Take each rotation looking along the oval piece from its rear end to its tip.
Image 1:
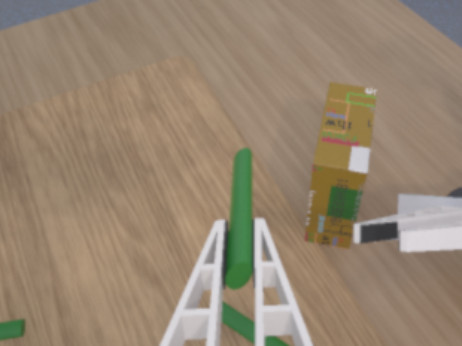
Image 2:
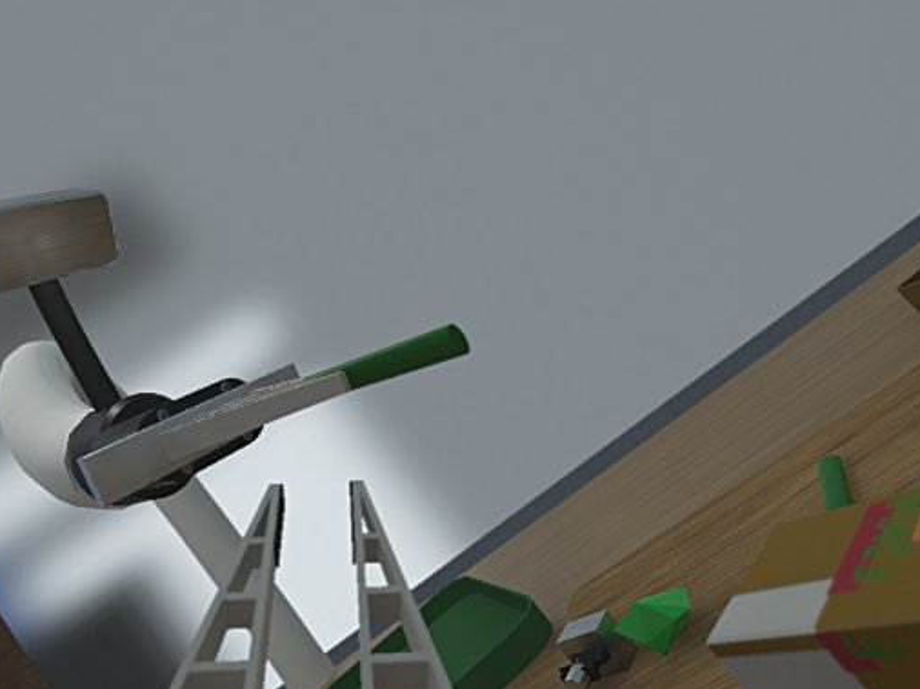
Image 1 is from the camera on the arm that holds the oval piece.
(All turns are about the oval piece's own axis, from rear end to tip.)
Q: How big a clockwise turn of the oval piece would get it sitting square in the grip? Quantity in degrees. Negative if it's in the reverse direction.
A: -27

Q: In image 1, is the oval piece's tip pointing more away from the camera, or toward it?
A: Away

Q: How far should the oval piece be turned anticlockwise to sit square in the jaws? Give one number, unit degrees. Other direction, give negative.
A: 27
